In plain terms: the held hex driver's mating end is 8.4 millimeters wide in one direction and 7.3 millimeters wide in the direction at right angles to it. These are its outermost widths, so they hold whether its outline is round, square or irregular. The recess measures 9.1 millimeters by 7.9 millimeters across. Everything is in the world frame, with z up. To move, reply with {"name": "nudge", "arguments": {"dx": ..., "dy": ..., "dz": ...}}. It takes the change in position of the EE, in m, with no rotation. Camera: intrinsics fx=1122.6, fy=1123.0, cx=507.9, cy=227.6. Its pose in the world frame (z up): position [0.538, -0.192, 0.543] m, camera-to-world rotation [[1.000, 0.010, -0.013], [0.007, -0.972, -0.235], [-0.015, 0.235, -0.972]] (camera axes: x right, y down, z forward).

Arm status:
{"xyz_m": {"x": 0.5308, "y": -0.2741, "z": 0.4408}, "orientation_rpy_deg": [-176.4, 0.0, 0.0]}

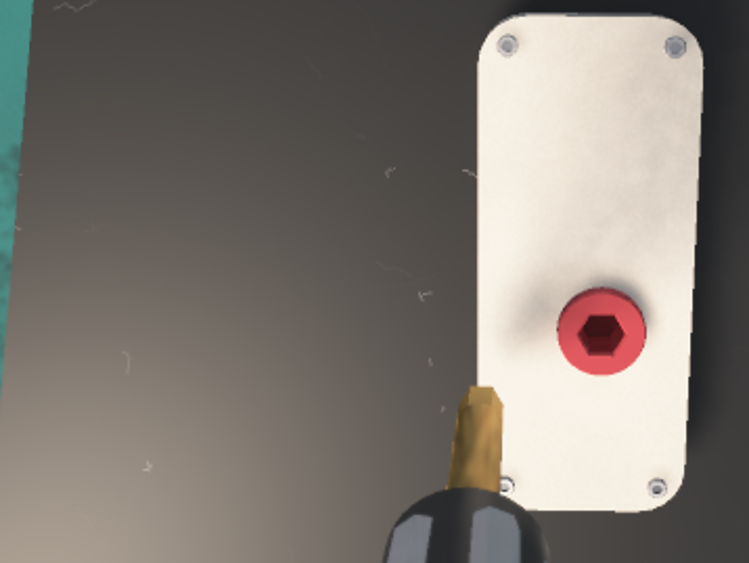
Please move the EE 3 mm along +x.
{"name": "nudge", "arguments": {"dx": 0.0030, "dy": 0.0000, "dz": 0.0000}}
